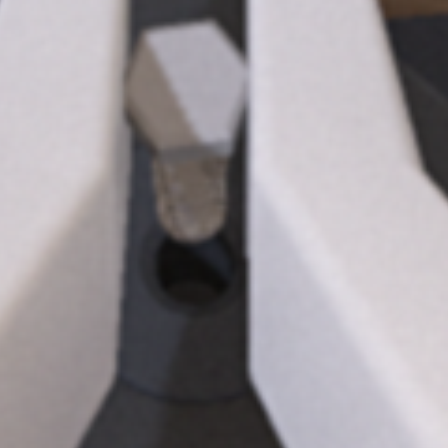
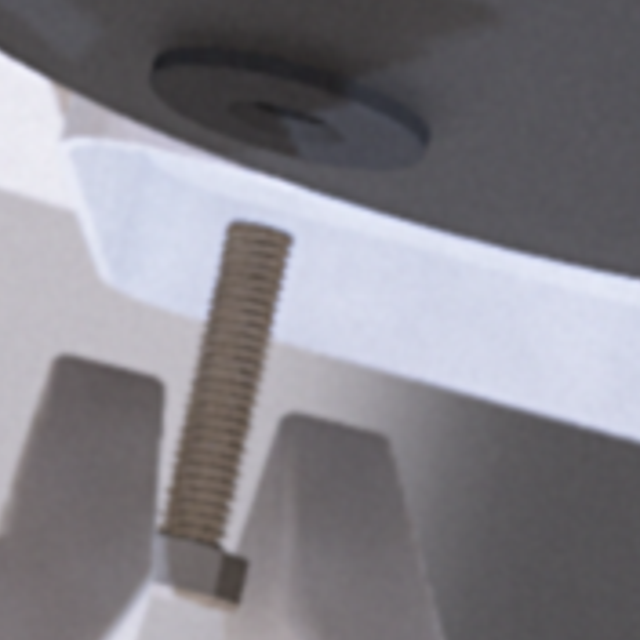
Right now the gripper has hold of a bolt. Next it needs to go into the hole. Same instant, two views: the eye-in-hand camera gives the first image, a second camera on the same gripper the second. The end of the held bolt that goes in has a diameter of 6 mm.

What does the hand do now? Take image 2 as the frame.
Tilt the bolt's rear end 2 degrees to the left, pivoting on its tip. Shift the bolt 1.6 mm toward the viewer. Then push it straight in.
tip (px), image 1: [191, 208]
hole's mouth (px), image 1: [195, 259]
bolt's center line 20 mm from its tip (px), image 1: [188, 127]
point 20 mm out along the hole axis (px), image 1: [202, 180]
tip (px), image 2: [260, 230]
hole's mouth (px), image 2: [285, 123]
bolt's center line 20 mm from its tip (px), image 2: [206, 471]
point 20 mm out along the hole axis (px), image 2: [221, 356]
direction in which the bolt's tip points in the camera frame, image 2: [0.22, -0.92, 0.32]
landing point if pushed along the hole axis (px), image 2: [288, 128]
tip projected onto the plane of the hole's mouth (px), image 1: [189, 242]
